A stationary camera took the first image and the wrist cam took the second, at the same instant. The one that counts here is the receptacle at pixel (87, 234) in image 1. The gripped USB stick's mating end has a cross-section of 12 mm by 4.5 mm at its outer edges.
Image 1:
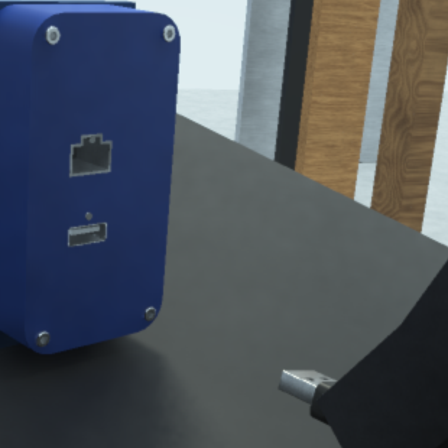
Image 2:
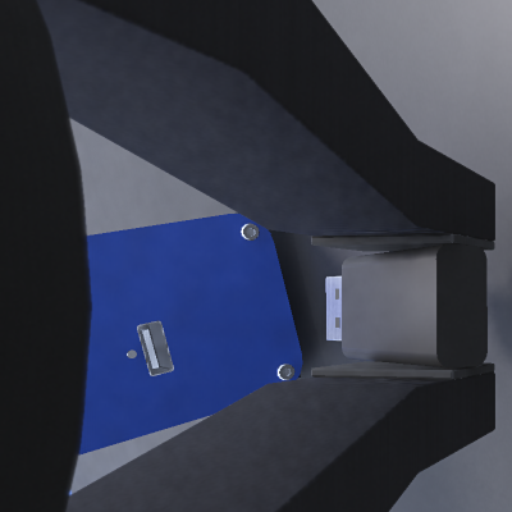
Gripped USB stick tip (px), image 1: [296, 379]
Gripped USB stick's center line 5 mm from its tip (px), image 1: [312, 387]
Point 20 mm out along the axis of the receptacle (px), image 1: [132, 254]
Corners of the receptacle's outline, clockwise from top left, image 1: [69, 228], [105, 223], [104, 239], [68, 245]
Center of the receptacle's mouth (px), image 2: [155, 348]
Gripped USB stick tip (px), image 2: [337, 308]
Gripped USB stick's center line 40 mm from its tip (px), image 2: [439, 306]
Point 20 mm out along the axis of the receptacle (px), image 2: [177, 351]
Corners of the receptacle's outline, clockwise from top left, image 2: [137, 326], [159, 321], [173, 369], [151, 375]
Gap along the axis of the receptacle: 75.3 mm
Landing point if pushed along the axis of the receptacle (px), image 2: [217, 309]
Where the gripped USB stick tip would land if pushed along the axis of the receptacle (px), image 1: [102, 284]
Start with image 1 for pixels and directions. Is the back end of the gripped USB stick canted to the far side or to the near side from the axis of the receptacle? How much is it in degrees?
Far side, 0.2 deg
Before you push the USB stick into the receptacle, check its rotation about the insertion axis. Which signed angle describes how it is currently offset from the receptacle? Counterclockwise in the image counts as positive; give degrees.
-13.6°
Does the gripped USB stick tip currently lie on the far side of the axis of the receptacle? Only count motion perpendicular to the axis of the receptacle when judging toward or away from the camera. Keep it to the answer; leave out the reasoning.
Yes
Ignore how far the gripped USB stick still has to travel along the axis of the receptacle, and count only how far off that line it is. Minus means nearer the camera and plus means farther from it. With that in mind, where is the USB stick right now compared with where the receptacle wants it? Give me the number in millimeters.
+12.7 mm
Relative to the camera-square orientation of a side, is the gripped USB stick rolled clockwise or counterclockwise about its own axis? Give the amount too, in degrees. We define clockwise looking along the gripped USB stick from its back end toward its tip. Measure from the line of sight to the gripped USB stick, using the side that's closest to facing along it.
Counterclockwise, 15.7 deg
